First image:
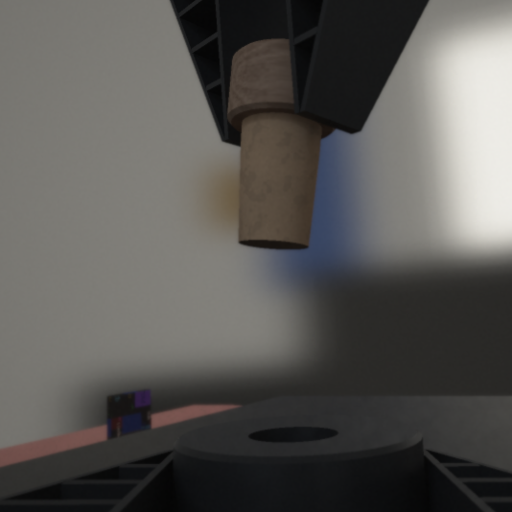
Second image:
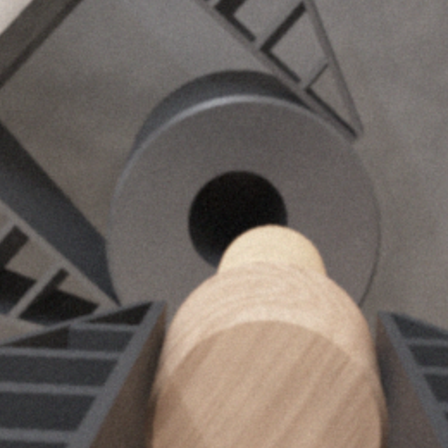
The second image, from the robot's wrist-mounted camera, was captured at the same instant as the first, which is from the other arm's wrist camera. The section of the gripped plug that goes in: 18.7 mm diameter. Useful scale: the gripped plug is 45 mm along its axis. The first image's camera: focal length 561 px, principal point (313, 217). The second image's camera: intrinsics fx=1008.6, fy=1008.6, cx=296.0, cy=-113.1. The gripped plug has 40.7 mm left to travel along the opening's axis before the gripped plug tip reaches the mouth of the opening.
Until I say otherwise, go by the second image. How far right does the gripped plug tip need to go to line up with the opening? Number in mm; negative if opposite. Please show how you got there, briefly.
Leading end at (271, 280), opening at (238, 221)
Gap along the axis ≈ 40.7 mm
Pushed straight in, it lands at (257, 212)
Its miss has a component of 19.6 px right
Scale that way ≈ 5.27 px/mm
Offset = 19.6 / 5.27 = 3.7 mm
Answer: -3.7
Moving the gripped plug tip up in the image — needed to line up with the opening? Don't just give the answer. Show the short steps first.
Leading end at (271, 280), opening at (238, 221)
Gap along the axis ≈ 40.7 mm
Pushed straight in, it lands at (257, 212)
Its miss has a component of 8.0 px up in the image
Scale that way ≈ 5.37 px/mm
Offset = 8.0 / 5.37 = 1.5 mm
Answer: no
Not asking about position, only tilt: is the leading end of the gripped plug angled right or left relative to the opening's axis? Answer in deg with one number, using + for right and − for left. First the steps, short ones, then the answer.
Leading end at (271, 280)
30 mm back along its center line: (268, 371)
If it were straight, that would be at (288, 359)
The difference has a component of 19.5 px left
At about 8.28 px/mm, that's 19.5 / 8.28 = 2.4 mm
Its rear end leans asin(2.4 / 30) = 5° that way, so its leading end points right
Answer: 5
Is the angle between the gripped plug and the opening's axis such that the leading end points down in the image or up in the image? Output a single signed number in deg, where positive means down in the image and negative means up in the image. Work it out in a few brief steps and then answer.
Leading end at (271, 280)
30 mm back along its center line: (268, 371)
If it were straight, that would be at (288, 359)
The difference has a component of 12.0 px down in the image
At about 8.56 px/mm, that's 12.0 / 8.56 = 1.4 mm
Its rear end leans asin(1.4 / 30) = 3° that way, so its leading end points up in the image
Answer: -3
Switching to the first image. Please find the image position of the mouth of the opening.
(293, 434)
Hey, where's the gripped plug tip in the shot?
(273, 245)
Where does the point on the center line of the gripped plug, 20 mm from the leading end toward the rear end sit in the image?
(279, 160)
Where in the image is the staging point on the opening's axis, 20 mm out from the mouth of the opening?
(291, 337)
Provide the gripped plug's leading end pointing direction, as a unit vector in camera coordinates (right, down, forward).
[-0.06, 0.98, -0.18]
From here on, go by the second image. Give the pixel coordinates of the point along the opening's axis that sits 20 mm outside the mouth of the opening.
(241, 251)
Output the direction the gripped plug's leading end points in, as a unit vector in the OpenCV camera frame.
[-0.01, 0.02, 1.00]
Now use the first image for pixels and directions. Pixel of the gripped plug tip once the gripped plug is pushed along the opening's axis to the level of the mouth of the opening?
(276, 433)
